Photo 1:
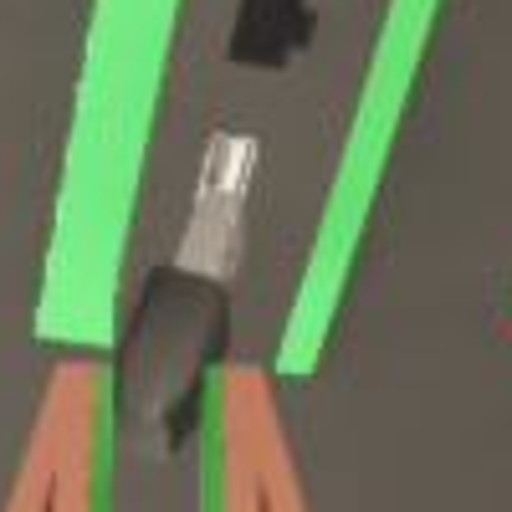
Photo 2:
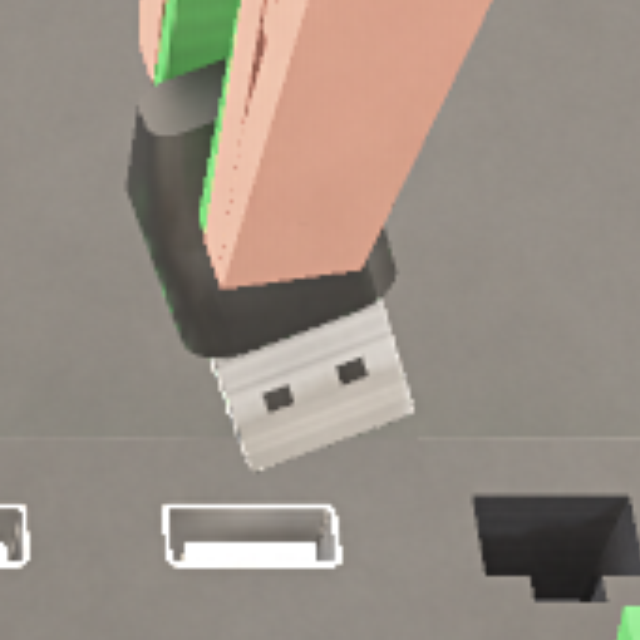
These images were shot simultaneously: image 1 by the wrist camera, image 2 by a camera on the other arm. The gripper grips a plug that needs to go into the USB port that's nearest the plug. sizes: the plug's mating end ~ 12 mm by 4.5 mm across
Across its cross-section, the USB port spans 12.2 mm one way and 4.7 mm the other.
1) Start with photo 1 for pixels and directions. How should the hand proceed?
Tilt the plug's back end 19.5° right and 17.6° to the near side, pivoting on its leading end. Twist it 10.0° clockwise, as seen from its back end. Shift the plug 0.0036 m to the far side. Then push it straight in.
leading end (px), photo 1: (224, 218)
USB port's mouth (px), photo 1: (224, 181)
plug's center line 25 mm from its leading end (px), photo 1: (154, 403)
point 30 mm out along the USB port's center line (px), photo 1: (231, 344)
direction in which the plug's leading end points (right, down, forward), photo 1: [0.32, -0.80, 0.50]
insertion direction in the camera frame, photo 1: [0.01, -0.63, 0.77]
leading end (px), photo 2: (325, 426)
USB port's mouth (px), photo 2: (251, 535)
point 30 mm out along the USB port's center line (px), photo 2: (319, 282)
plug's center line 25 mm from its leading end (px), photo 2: (234, 142)
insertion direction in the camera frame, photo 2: [-0.07, 0.57, 0.82]
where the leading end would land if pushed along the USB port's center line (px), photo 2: (297, 523)
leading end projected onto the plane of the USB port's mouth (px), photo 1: (221, 157)
